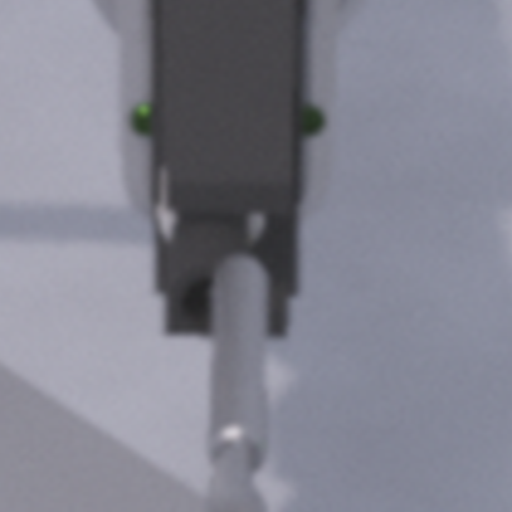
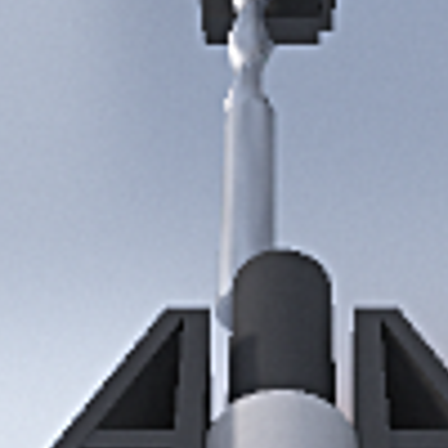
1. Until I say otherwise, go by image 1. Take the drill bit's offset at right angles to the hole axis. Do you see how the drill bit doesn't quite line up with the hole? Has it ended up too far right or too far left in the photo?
It's ended up too far right.
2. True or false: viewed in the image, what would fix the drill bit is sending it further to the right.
False
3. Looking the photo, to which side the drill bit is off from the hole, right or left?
Right
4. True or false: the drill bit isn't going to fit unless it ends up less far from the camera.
False
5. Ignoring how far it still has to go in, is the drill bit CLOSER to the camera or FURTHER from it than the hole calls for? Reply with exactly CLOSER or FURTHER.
CLOSER
